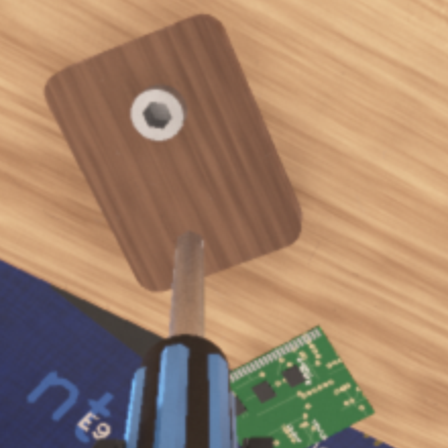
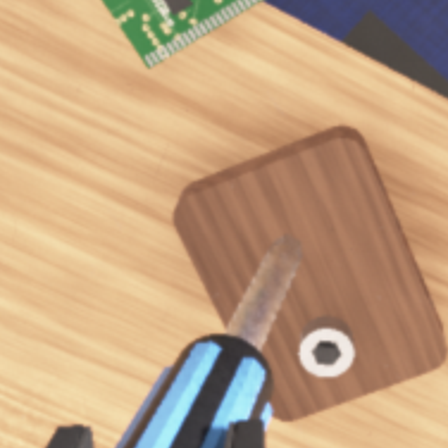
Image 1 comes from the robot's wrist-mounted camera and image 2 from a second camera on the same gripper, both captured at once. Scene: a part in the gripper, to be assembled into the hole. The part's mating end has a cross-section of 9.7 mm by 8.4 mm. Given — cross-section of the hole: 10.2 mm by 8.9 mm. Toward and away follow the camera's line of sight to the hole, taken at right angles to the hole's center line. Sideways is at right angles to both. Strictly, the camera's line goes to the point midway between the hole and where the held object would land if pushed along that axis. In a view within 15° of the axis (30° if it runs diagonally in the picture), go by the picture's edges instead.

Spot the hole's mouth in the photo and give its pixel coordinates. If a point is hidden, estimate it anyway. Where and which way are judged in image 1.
(157, 115)
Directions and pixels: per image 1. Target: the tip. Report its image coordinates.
(190, 242)
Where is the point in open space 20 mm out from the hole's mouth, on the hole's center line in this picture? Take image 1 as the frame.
(145, 129)
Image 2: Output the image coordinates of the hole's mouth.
(326, 353)
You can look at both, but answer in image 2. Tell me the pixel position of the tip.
(288, 248)
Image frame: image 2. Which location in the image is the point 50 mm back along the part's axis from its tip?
(253, 318)
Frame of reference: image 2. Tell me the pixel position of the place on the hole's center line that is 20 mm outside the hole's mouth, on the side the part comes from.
(326, 385)
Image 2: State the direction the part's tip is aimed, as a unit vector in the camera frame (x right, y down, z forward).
[0.12, -0.28, 0.95]
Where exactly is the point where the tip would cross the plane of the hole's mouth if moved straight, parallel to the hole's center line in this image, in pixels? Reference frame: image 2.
(289, 233)
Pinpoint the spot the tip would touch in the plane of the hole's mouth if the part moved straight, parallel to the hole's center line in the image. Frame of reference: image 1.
(194, 231)
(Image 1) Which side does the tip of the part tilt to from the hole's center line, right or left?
left
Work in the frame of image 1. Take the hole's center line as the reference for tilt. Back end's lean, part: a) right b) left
a
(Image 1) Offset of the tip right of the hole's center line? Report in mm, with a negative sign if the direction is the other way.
30.4
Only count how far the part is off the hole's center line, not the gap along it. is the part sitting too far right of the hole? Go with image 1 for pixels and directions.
yes
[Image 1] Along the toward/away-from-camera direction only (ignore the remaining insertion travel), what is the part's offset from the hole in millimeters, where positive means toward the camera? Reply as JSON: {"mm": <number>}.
{"mm": -30.4}
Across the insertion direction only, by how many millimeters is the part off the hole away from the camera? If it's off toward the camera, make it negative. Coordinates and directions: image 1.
+30.4 mm
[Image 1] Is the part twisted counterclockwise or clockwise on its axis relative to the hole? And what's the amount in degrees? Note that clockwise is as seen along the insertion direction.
clockwise, 20°
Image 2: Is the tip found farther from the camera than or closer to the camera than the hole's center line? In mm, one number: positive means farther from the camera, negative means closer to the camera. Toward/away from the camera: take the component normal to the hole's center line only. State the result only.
-40.8
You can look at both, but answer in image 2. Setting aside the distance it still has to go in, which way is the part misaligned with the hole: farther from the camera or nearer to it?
Nearer
